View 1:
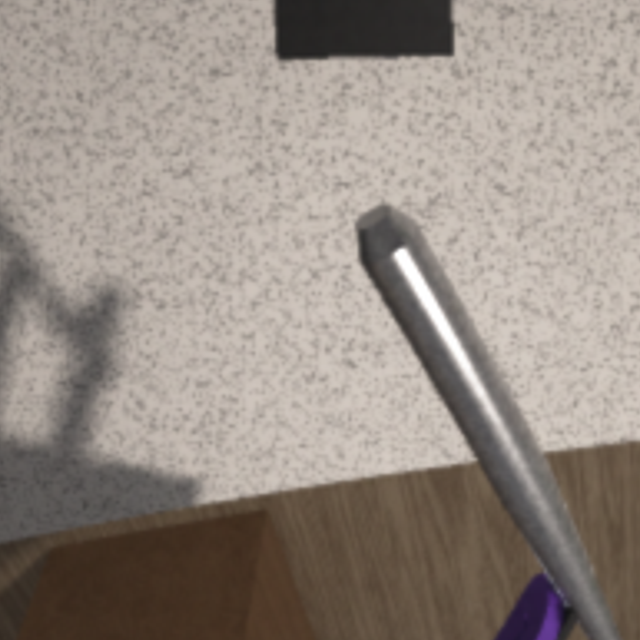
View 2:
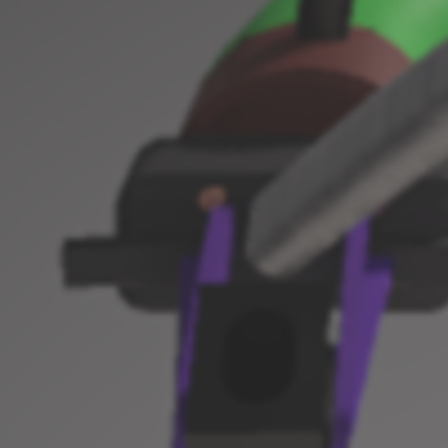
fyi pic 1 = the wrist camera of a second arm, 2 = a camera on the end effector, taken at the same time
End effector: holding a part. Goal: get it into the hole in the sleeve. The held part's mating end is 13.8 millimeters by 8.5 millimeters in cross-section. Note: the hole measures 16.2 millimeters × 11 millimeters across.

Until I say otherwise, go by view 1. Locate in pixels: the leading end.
(372, 216)
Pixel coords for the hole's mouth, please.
(364, 50)
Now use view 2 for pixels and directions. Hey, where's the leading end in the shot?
(264, 243)
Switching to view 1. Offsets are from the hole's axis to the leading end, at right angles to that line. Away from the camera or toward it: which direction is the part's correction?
Away from the camera.
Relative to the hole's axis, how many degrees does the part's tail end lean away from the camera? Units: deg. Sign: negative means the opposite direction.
1.6
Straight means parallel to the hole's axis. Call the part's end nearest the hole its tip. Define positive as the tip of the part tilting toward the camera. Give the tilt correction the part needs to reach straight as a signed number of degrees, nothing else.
-1.6
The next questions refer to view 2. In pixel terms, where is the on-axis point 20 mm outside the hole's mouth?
(256, 293)
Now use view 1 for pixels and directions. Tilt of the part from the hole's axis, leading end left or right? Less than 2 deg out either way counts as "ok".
left
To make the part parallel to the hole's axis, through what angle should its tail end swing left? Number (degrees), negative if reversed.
28.0
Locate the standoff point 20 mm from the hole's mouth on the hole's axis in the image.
(369, 194)
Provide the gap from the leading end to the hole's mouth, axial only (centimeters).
2.14 cm
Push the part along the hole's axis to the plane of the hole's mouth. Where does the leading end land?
(367, 54)
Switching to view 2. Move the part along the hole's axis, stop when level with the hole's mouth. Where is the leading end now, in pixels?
(265, 313)
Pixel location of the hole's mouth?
(258, 355)
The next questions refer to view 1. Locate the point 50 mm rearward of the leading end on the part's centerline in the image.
(535, 502)
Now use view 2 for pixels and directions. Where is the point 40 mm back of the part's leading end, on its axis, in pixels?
(432, 108)
